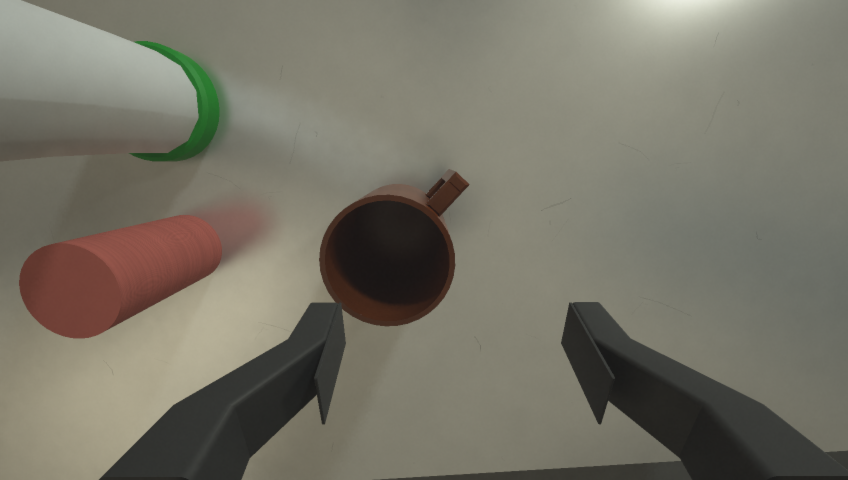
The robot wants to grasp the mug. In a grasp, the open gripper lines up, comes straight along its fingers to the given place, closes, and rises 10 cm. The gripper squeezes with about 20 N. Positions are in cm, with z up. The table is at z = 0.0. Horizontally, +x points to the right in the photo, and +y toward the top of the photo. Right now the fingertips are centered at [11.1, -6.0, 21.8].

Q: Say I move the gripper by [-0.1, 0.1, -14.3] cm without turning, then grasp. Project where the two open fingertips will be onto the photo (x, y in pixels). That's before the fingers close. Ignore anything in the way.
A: [383, 236] and [488, 236]

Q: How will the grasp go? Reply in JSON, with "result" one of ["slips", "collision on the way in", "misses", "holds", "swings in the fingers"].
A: {"result": "holds"}
